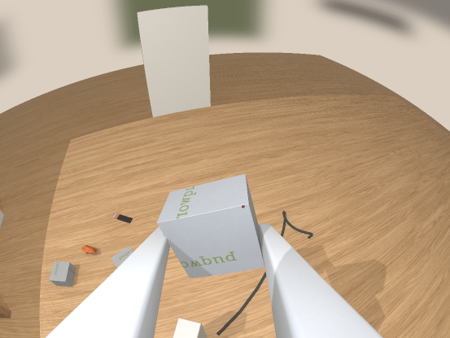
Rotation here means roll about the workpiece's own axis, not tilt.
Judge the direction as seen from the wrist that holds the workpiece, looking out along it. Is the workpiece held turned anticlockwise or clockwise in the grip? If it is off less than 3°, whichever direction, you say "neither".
Anticlockwise
